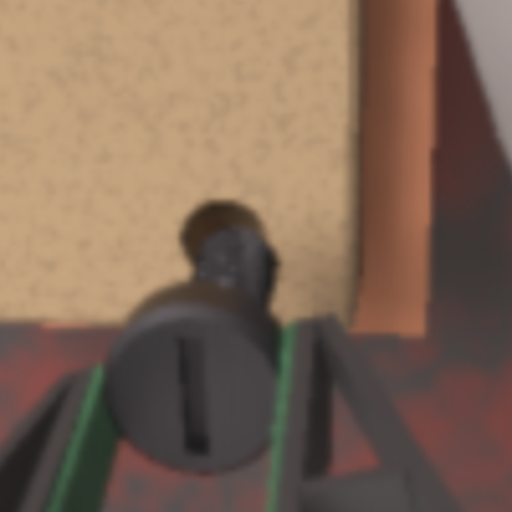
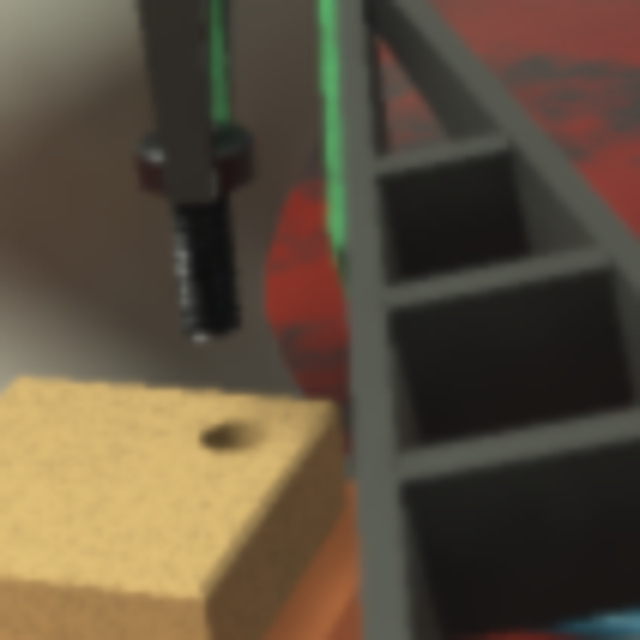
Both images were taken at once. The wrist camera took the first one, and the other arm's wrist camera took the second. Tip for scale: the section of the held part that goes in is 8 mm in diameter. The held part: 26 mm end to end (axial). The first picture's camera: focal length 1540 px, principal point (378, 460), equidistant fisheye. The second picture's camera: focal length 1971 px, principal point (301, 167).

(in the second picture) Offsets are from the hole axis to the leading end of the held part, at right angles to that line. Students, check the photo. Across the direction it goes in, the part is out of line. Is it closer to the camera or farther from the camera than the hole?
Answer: Farther
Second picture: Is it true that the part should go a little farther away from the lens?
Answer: No
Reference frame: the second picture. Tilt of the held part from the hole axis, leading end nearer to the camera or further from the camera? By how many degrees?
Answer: Further, 0.5°
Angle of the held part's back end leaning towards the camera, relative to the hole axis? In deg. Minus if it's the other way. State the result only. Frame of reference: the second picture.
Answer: 0.5
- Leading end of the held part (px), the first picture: (239, 265)
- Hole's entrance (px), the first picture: (224, 241)
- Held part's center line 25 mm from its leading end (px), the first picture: (196, 388)
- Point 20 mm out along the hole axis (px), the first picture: (195, 323)
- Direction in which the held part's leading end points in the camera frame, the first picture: [0.05, -0.50, 0.86]
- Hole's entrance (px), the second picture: (234, 436)
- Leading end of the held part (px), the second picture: (212, 328)
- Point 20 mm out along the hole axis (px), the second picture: (222, 295)
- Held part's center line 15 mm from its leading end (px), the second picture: (202, 221)
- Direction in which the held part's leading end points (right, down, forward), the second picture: [0.07, 0.95, 0.32]
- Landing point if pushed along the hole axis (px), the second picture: (220, 423)
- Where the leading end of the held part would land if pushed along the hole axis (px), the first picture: (256, 212)
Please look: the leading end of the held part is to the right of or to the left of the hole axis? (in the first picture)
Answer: Right
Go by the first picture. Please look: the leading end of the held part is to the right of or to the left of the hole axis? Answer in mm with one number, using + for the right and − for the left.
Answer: 2
